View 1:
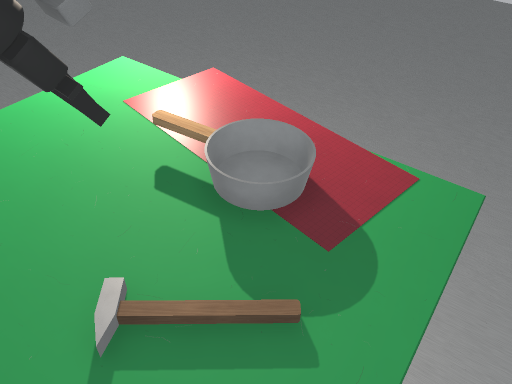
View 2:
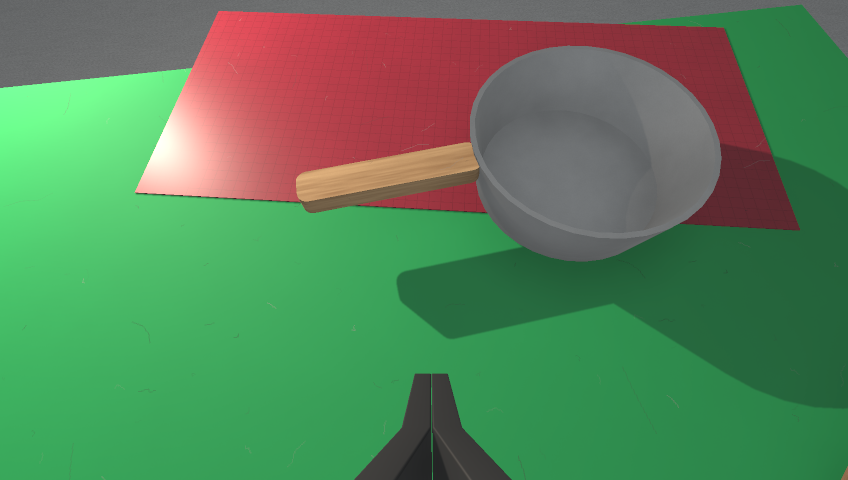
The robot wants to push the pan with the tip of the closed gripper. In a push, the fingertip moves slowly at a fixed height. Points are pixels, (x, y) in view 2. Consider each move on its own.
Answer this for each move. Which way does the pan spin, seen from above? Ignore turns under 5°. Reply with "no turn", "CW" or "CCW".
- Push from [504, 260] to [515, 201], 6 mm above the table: CW
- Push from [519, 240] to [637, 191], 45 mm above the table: CCW
